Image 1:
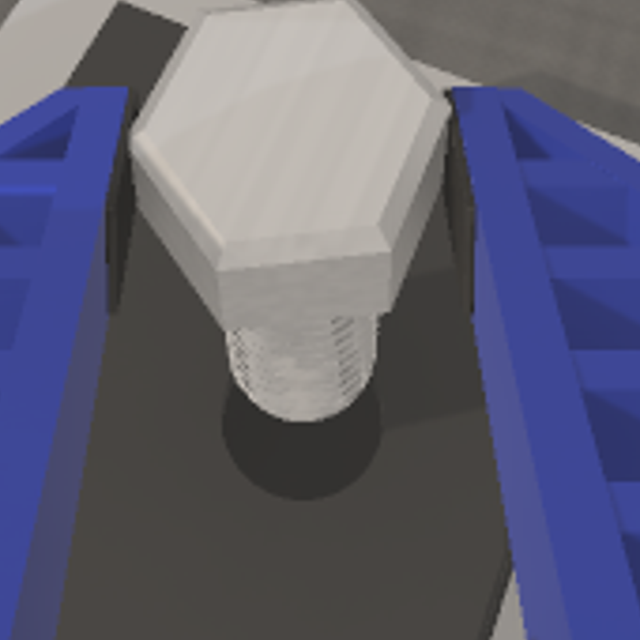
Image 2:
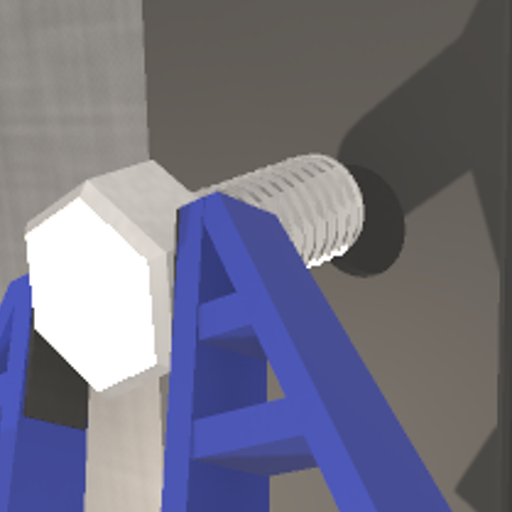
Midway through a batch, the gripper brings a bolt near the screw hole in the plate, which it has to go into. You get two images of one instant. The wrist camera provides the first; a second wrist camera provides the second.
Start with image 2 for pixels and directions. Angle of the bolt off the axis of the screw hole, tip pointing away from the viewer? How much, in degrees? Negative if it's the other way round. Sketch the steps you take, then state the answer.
Tip at (322, 203)
30 mm back along its center line: (133, 278)
If it were straight, that would be at (135, 264)
The difference has a component of 6.7 px away from the viewer
At about 7.14 px/mm, that's 6.7 / 7.14 = 0.9 mm
Its back end leans asin(0.9 / 30) = 2° that way, so its tip points toward the viewer
Answer: -2
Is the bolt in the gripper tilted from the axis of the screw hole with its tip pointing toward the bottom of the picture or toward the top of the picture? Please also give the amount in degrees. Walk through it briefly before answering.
Tip at (322, 203)
30 mm back along its center line: (133, 278)
If it were straight, that would be at (135, 264)
The difference has a component of 13.0 px toward the bottom of the picture
At about 10.57 px/mm, that's 13.0 / 10.57 = 1.2 mm
Its back end leans asin(1.2 / 30) = 2° that way, so its tip points toward the top of the picture
Answer: up, 2°
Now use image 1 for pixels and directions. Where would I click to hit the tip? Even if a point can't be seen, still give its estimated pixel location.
(303, 348)
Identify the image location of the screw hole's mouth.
(302, 413)
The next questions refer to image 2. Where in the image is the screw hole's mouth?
(355, 221)
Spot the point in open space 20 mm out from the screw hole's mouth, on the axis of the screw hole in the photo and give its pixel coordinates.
(244, 260)
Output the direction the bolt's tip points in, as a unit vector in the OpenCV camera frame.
[0.69, -0.23, 0.69]
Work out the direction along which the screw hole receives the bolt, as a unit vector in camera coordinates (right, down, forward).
[0.68, -0.19, 0.71]
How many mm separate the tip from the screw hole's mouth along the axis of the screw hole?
4.6 mm
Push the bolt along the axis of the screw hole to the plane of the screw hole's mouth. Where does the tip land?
(346, 195)
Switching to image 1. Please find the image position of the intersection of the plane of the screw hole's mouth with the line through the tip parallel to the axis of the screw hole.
(302, 374)
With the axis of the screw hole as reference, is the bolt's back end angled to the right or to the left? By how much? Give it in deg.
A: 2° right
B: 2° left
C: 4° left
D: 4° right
B
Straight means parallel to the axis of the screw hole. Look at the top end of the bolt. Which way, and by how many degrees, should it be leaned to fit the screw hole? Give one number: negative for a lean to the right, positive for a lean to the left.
-2°
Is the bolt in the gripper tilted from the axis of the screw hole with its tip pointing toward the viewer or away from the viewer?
away
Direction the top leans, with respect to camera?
Toward the camera.
